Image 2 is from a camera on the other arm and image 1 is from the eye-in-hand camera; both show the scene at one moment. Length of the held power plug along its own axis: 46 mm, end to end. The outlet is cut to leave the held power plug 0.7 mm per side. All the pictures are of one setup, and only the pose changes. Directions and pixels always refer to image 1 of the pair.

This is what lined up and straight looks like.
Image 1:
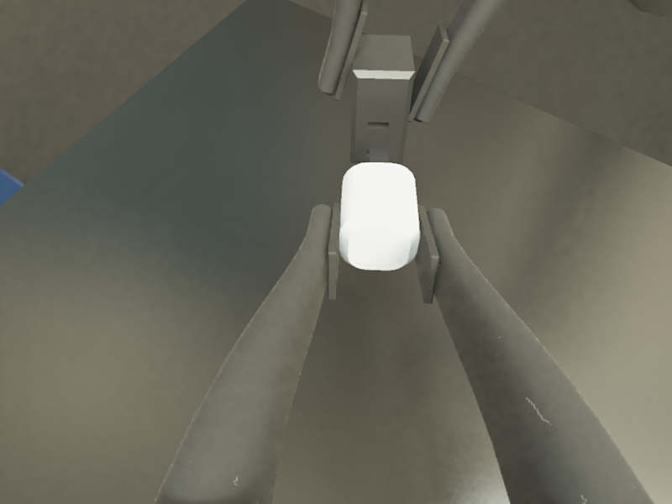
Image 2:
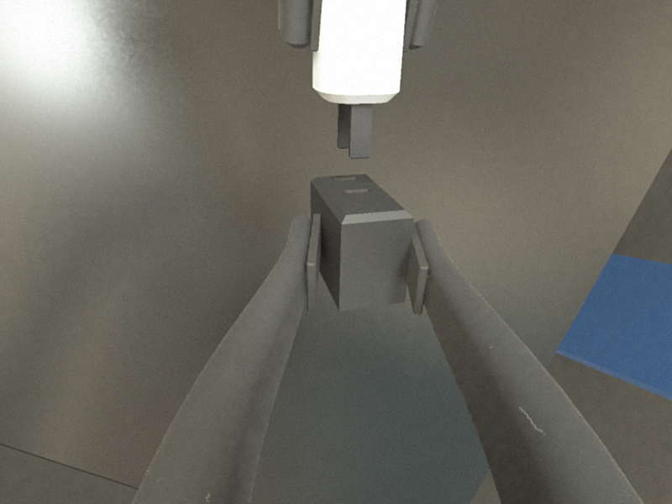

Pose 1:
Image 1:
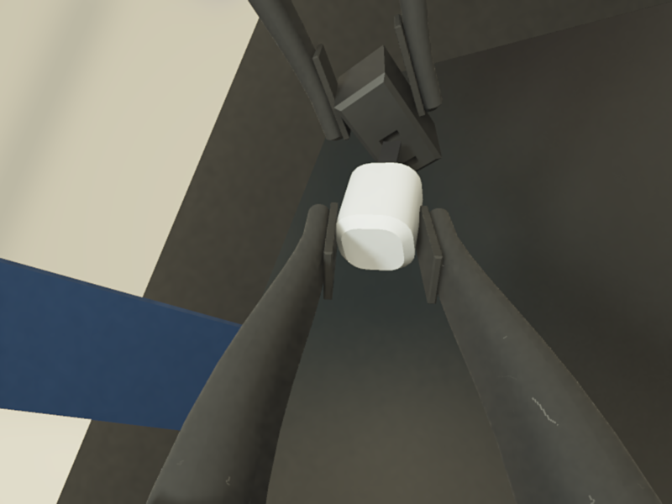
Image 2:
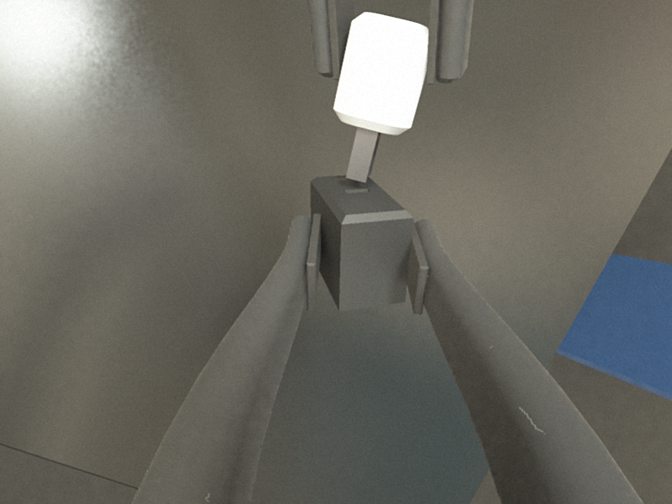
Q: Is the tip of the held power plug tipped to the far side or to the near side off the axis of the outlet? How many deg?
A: near side, 6°

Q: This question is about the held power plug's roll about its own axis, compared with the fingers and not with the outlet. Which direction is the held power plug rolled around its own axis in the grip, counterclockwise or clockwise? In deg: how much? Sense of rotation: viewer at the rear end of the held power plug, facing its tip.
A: counterclockwise, 12°

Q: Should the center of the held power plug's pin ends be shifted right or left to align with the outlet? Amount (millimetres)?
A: right, 2.0 mm

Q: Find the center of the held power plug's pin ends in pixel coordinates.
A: x=394, y=157

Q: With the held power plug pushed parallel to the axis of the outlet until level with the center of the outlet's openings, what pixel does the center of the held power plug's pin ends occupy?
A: x=394, y=153

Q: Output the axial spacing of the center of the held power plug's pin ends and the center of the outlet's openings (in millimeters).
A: 2.5 mm

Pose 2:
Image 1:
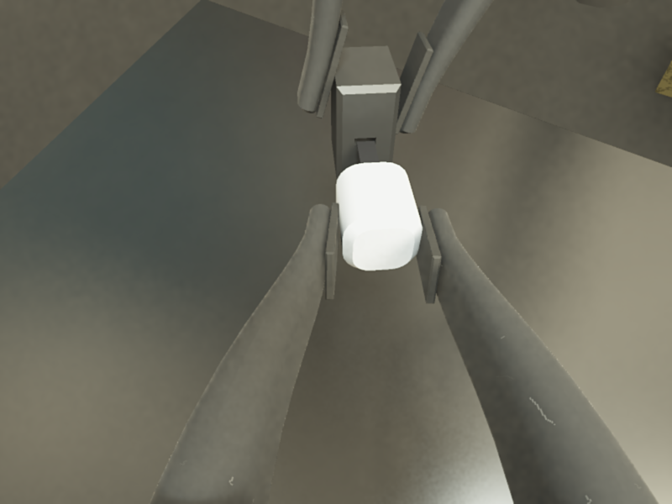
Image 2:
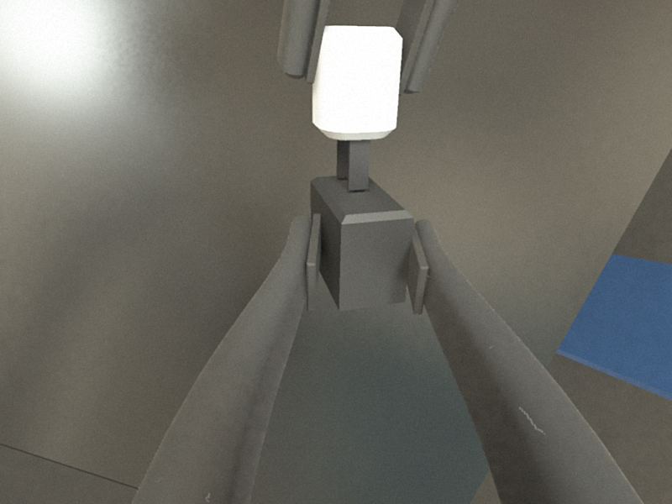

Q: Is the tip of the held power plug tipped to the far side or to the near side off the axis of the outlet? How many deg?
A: 0°

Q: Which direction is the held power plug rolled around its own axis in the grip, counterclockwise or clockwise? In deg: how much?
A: 0°

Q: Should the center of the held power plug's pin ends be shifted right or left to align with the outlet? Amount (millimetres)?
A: right, 0.1 mm

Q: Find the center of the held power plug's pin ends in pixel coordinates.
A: x=364, y=157

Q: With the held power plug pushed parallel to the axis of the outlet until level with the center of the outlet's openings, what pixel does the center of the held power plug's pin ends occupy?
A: x=364, y=156

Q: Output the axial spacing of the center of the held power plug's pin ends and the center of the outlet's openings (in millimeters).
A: 0.2 mm

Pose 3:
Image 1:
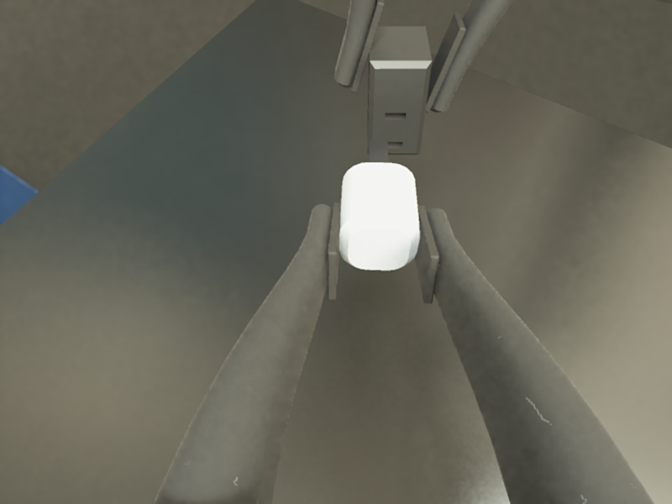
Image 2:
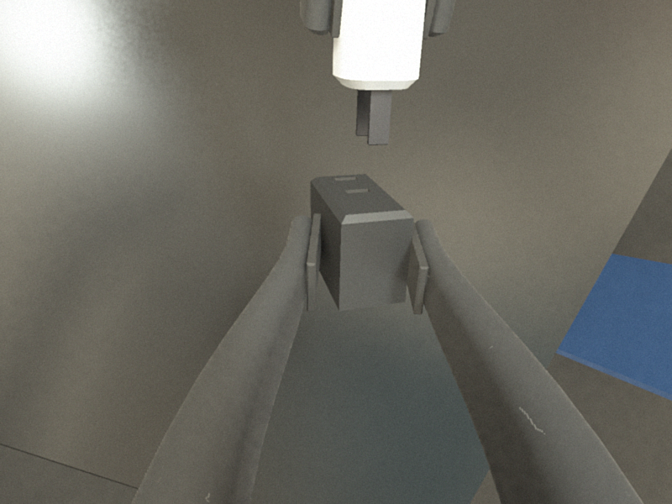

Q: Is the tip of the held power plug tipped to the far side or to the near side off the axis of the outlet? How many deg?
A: 0°

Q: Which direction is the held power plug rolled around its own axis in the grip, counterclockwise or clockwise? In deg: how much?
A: 0°

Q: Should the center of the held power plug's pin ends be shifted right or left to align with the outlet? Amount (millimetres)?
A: right, 6.7 mm

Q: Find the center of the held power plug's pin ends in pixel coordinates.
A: x=377, y=156

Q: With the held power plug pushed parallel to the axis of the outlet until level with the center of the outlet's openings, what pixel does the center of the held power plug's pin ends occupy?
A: x=376, y=135

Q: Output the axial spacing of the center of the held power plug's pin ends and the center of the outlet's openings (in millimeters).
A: 13.7 mm

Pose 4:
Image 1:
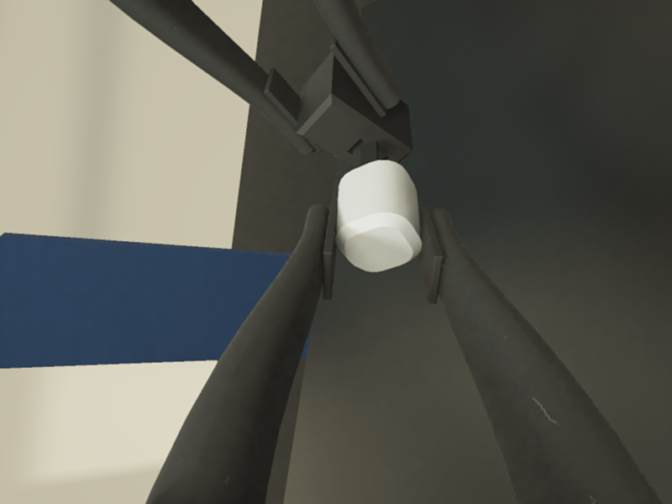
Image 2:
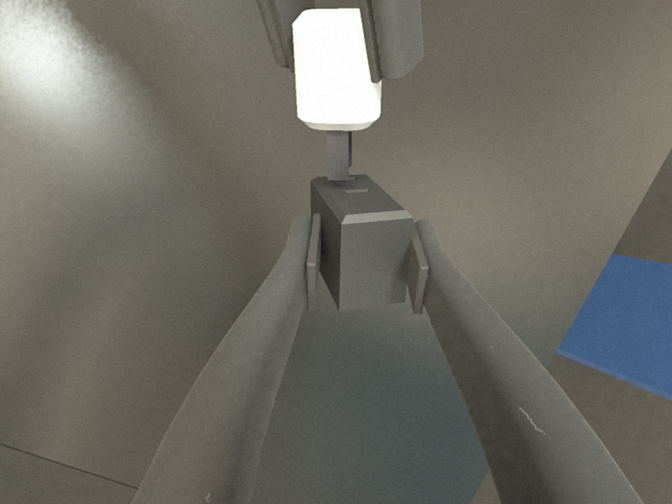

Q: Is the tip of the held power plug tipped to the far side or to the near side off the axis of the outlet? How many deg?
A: far side, 5°

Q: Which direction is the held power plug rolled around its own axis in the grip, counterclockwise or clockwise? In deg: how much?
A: counterclockwise, 30°

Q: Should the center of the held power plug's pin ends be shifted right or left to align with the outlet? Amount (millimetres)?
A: left, 2.9 mm

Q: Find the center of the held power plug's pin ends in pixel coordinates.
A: x=377, y=156

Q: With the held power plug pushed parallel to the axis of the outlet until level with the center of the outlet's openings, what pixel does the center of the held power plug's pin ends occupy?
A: x=377, y=149

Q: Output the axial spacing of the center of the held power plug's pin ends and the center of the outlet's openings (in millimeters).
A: 4.0 mm
